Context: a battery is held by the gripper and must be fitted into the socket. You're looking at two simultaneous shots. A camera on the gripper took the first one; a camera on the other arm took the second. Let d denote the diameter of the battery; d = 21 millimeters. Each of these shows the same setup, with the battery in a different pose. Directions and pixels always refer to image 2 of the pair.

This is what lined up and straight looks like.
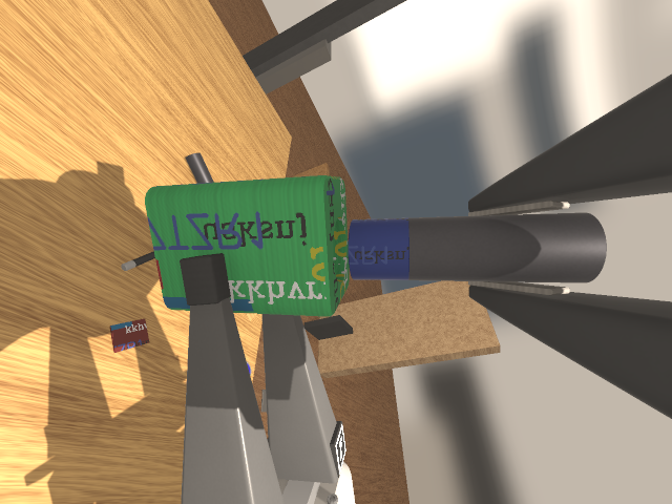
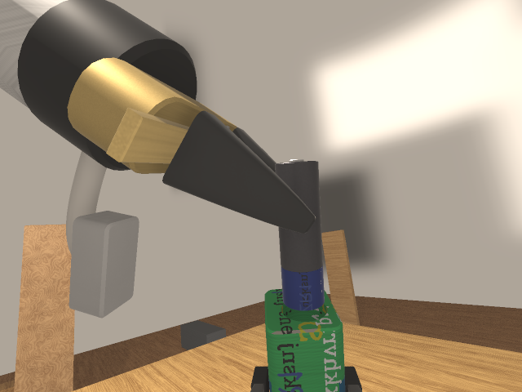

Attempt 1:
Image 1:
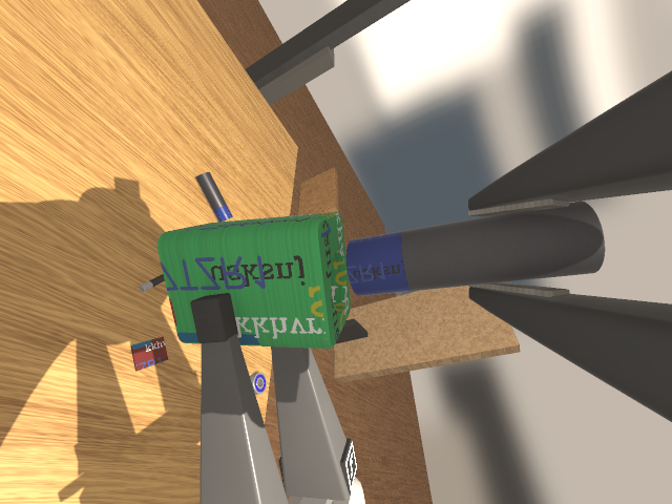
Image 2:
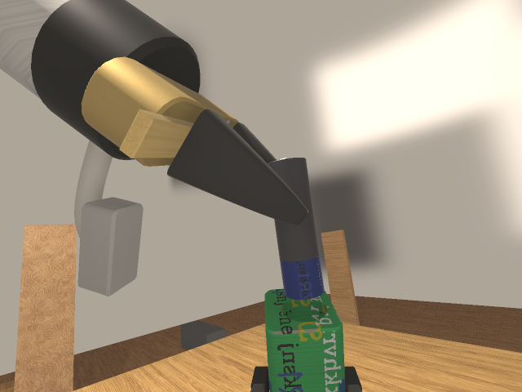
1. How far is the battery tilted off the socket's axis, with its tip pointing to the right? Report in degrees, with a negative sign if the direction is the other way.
5
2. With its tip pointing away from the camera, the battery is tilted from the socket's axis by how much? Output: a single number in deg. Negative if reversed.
-6
